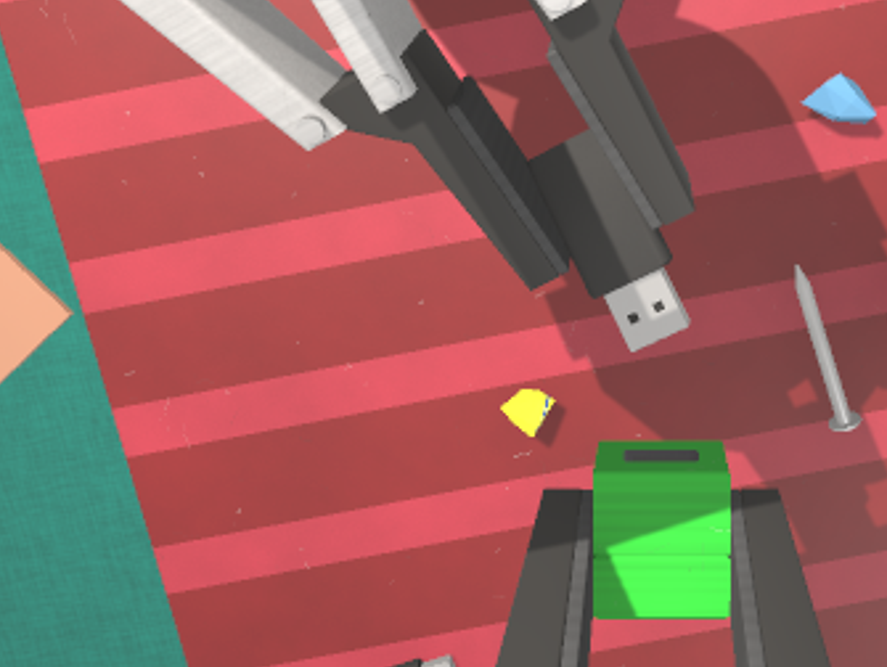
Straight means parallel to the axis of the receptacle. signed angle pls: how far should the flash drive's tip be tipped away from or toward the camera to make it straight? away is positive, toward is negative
+4°
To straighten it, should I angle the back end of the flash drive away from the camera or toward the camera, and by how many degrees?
Toward the camera, 4 degrees
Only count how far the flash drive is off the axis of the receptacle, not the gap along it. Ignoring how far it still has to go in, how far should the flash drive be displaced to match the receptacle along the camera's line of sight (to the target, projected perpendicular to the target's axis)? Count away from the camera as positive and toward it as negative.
-18.0 mm
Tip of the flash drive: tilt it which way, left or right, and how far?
26° to the left
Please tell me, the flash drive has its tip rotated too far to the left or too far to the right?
Too far to the right.
